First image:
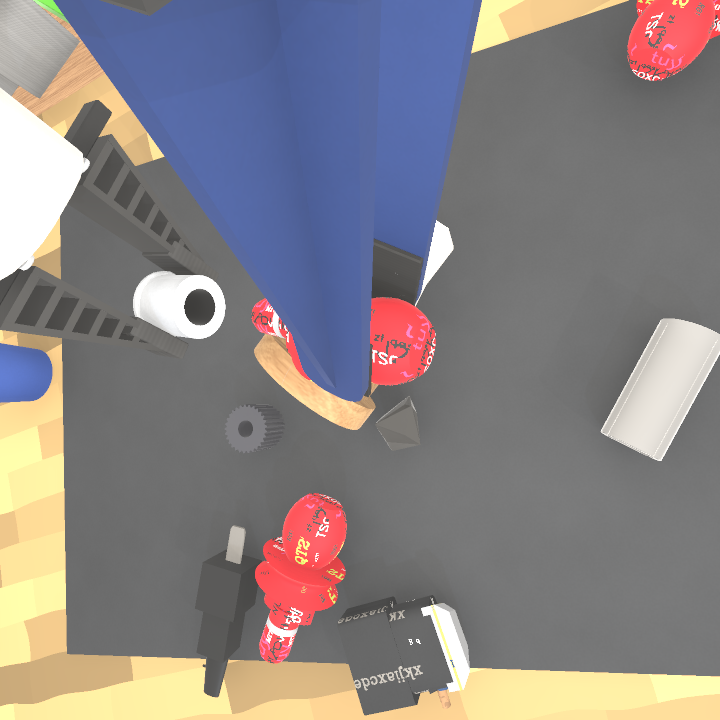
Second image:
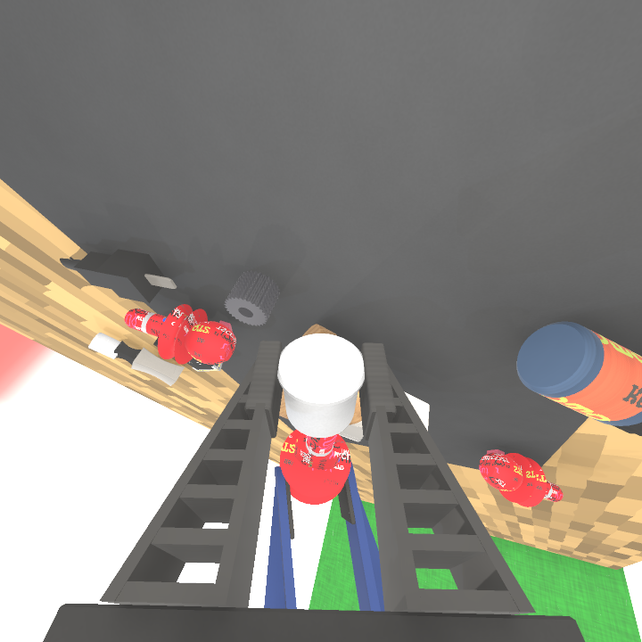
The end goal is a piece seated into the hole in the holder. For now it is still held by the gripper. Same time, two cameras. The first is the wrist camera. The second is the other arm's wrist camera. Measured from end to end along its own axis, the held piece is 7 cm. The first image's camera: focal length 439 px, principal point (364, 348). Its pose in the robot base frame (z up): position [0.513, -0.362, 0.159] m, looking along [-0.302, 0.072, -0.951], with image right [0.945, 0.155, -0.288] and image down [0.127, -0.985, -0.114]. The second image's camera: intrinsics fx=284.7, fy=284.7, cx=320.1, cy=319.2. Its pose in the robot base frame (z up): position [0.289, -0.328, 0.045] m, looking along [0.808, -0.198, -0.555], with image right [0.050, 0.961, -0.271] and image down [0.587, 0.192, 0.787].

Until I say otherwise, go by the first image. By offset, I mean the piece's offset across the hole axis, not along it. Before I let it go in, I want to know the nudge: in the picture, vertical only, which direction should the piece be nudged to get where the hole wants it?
Up
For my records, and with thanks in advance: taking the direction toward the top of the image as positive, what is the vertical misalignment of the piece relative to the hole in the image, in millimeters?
-1 mm
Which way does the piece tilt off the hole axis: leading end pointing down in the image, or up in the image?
Up
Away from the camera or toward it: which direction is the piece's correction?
Toward the camera.
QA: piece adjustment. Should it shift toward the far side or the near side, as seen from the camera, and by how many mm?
Near side, 7 mm
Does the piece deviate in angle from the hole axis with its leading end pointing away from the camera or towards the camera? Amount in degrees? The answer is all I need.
Away, 2.8 deg
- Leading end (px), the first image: (262, 314)
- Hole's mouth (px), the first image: (200, 307)
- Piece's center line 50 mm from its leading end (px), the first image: (367, 337)
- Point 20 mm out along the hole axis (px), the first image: (234, 309)
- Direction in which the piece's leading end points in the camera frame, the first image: [-0.81, -0.19, 0.55]
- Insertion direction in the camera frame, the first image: [-0.85, -0.10, 0.52]
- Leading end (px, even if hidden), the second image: (323, 425)
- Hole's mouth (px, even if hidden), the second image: (320, 404)
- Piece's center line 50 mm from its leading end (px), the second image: (312, 470)
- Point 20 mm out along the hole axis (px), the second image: (319, 431)
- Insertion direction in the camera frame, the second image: [0.02, -0.75, -0.66]
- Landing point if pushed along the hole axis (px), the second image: (325, 389)
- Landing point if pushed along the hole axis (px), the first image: (213, 310)
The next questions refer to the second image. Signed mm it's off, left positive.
-2 mm
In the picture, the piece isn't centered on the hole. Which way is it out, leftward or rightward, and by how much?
Rightward, 2 mm
